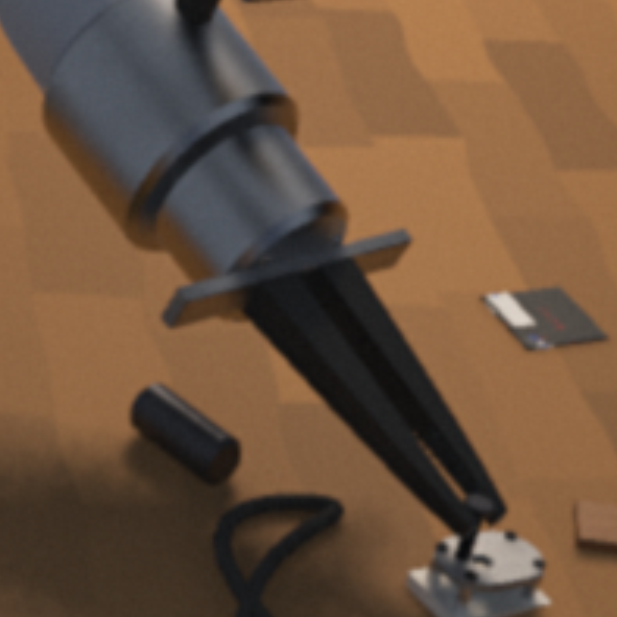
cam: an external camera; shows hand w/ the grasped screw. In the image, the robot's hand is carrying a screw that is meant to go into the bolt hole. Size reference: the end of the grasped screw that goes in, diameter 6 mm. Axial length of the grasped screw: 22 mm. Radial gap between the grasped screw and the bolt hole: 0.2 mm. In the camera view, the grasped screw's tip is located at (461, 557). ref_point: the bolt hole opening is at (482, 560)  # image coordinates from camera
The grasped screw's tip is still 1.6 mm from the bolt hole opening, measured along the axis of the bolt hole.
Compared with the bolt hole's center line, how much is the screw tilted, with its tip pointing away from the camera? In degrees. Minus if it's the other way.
0
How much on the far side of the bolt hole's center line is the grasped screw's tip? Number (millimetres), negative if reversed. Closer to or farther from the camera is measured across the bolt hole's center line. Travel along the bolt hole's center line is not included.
-4.7
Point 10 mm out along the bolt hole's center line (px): (491, 535)
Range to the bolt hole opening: 67.4 cm
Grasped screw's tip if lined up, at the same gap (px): (483, 557)
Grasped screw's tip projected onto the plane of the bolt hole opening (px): (460, 561)
